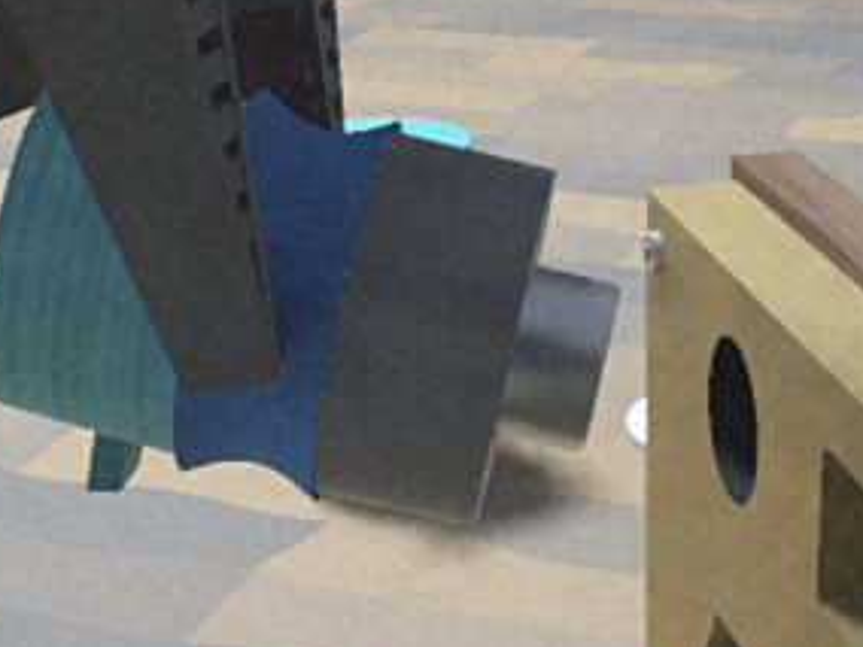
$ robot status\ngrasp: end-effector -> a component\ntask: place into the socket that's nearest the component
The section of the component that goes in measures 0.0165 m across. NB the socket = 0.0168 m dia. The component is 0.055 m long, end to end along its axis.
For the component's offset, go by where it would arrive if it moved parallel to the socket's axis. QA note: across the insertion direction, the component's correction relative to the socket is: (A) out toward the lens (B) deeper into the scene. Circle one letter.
B
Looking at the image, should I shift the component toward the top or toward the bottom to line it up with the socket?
Shift it toward the bottom of the image.
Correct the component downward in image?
Yes
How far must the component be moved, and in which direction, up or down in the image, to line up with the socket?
6.1 mm down
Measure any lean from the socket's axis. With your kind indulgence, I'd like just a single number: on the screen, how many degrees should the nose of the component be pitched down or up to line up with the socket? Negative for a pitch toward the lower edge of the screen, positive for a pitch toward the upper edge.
+18.6°
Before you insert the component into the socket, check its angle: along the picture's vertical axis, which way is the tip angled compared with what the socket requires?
Down
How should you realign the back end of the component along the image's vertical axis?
Tilt it down
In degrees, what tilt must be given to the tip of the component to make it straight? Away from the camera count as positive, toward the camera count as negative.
+11.6°
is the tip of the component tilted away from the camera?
no
